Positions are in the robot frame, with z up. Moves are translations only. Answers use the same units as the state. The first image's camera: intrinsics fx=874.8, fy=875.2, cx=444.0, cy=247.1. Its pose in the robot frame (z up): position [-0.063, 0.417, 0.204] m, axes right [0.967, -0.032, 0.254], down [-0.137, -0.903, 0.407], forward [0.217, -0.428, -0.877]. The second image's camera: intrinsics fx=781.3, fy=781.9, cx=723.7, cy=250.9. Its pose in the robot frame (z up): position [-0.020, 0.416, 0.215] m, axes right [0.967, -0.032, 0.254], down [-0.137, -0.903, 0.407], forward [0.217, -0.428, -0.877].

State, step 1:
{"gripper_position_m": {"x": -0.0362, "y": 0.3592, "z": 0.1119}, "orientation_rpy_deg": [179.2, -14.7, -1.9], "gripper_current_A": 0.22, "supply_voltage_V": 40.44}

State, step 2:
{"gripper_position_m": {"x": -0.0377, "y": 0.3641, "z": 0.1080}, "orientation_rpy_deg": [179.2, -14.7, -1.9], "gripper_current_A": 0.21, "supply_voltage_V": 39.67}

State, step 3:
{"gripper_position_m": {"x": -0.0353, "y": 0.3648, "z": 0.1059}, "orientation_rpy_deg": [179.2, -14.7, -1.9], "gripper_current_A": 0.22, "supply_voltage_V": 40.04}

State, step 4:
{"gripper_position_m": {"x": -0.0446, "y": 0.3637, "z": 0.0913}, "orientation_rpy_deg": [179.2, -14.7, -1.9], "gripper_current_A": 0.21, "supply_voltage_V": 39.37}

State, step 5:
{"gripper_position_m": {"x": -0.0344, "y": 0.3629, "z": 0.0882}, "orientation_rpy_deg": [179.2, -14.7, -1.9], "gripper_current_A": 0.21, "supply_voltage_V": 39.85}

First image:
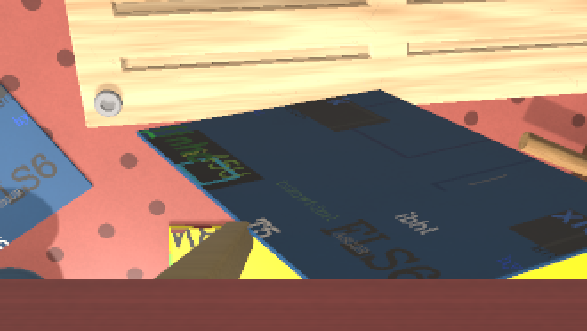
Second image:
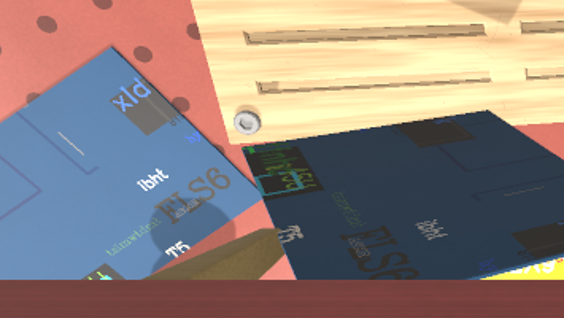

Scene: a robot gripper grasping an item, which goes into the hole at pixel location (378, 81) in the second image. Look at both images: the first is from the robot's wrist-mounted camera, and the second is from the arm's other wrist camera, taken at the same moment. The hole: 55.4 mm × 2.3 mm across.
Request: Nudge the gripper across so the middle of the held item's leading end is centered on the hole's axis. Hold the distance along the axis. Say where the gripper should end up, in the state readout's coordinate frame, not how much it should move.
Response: {"x": -0.0355, "y": 0.3685, "z": 0.0882}
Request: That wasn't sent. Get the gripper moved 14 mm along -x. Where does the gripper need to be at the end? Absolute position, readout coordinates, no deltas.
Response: {"x": -0.0484, "y": 0.3629, "z": 0.0882}
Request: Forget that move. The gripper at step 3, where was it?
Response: {"x": -0.0353, "y": 0.3648, "z": 0.1059}
